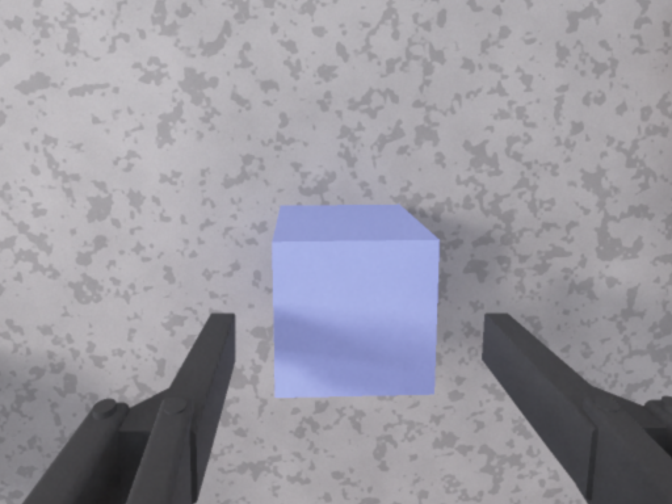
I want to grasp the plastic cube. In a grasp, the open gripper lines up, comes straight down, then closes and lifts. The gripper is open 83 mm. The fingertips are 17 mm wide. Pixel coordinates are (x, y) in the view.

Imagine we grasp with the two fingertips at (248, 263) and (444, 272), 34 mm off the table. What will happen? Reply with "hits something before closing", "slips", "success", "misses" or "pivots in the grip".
success
